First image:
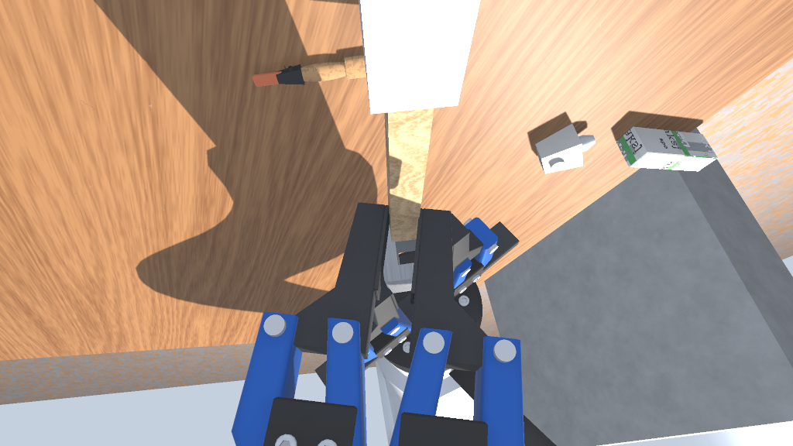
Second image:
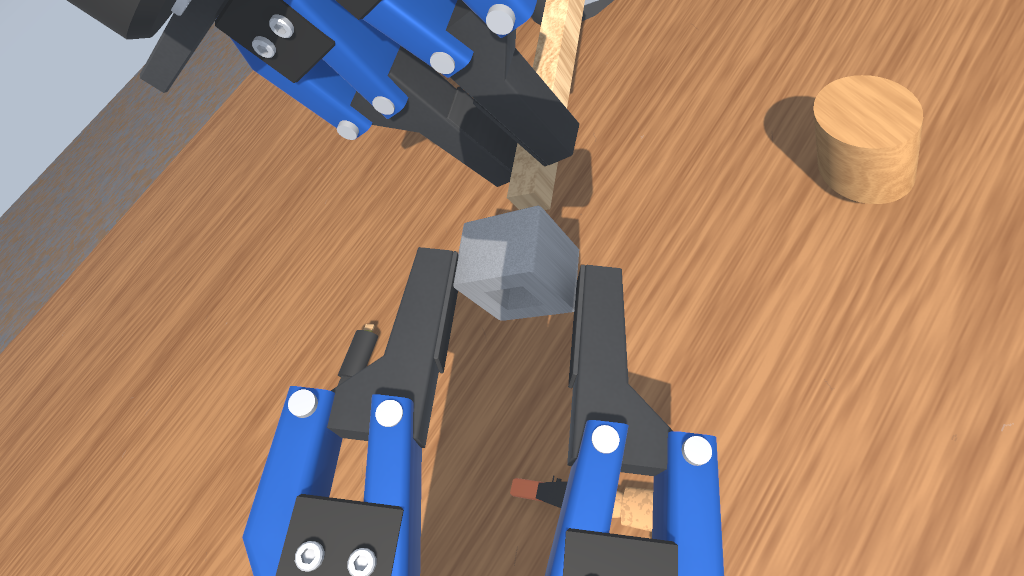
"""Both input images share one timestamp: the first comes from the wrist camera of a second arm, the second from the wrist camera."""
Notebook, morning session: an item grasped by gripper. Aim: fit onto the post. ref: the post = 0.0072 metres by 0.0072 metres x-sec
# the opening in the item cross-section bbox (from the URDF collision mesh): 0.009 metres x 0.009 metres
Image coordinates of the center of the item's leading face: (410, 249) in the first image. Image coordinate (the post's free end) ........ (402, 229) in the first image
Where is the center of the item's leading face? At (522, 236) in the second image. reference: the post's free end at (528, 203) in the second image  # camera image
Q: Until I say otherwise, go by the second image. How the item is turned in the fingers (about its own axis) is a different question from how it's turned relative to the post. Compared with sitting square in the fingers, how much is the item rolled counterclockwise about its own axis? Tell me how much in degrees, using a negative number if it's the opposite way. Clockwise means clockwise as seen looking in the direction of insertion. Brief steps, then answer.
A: Across its leading end, its midline runs from (486, 243) to (561, 228)
Square in the fingers, that would run from (479, 232) to (566, 240)
So it's rolled about 31° counterclockwise
Final answer: 31
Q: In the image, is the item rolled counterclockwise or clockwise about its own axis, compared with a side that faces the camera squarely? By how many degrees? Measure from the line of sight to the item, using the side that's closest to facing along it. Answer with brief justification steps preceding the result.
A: Across its leading end, its midline runs from (486, 243) to (561, 228)
Square to the camera, that would run from (479, 230) to (565, 241)
So it's rolled about 34° counterclockwise
Final answer: 34 deg counterclockwise
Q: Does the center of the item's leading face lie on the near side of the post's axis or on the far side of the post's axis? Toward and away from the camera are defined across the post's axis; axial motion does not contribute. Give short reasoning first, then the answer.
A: The second image: leading end at (522, 236), post at (528, 203)
The first image: leading end at (410, 249), post at (402, 229)
Let g be the gap along the axis, d the offset away from the second image's camera, and s the offset to the right in the second image
s ≈ 0.0 mm
In the second image it looks 7.0 mm out along the axis: 0.87 g + 0.49 d = 7.0
In the first image it looks 6.2 mm out along the axis: 0.35 g - 0.66 d - 0.66 s = 6.2
Solving: g = 10.3 mm, d = -3.9 mm
Final answer: near side
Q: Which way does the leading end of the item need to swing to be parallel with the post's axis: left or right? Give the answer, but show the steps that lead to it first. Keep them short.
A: Leading end at (522, 236)
10 mm back along its center line: (517, 278)
If it were straight, that would be at (514, 279)
The difference has a component of 2.3 px right
At about 4.88 px/mm, that's 2.3 / 4.88 = 0.5 mm
Its tail end leans asin(0.5 / 10) = 3° that way, so its leading end points left
Final answer: right
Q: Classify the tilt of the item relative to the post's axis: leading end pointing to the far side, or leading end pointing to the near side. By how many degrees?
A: 5 deg to the far side
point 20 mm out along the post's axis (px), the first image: (401, 250)
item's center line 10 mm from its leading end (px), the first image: (412, 259)
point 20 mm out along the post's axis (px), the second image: (513, 285)
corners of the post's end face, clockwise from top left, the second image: (506, 197), (534, 192), (550, 209), (523, 213)
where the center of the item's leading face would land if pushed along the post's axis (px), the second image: (530, 194)
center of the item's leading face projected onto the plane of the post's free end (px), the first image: (411, 238)
